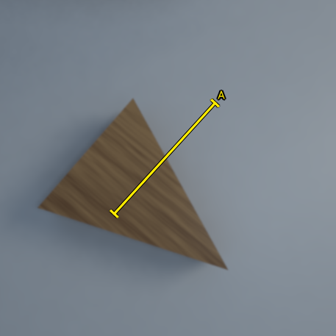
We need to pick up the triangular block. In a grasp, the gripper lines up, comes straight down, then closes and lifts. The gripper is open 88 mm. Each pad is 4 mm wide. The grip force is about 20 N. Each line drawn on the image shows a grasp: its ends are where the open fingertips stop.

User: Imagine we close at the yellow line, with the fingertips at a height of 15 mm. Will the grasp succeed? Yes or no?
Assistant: No
